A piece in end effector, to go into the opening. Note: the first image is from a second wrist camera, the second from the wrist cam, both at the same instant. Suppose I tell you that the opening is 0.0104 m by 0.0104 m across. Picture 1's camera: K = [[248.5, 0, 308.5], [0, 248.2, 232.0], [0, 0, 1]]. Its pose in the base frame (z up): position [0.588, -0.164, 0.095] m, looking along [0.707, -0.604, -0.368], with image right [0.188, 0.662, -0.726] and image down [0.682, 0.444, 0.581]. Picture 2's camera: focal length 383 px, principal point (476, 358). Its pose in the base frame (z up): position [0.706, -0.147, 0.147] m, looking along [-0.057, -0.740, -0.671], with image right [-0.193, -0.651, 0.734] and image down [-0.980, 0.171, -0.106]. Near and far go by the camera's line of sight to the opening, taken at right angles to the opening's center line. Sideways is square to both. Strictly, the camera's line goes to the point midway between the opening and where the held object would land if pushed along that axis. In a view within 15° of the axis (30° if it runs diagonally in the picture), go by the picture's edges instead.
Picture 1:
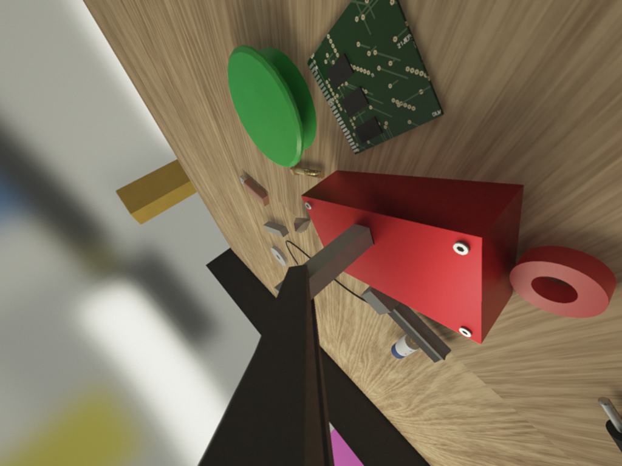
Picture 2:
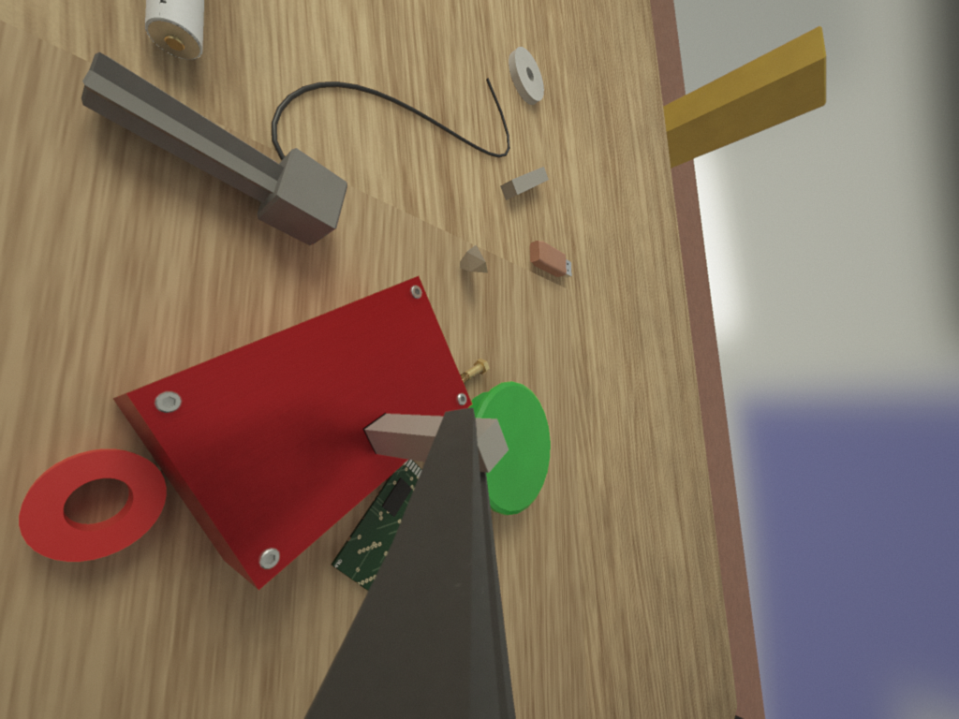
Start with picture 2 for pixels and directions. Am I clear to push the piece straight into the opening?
Yes. It's lined up and straight, so push it straight in.
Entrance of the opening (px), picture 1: (364, 233)
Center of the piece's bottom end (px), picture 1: (363, 233)
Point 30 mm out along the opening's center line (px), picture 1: (320, 273)
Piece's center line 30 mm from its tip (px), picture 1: (319, 271)
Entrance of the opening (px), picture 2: (380, 433)
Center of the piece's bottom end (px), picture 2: (381, 433)
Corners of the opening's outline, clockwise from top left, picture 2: (362, 428), (385, 412), (397, 437), (375, 454)
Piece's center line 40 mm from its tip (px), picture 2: (465, 442)
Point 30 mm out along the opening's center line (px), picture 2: (438, 435)
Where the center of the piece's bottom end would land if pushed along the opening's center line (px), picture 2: (381, 433)
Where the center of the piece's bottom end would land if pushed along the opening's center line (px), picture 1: (364, 233)

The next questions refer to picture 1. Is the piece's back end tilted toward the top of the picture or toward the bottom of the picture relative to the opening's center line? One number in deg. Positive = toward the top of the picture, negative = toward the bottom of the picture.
+2
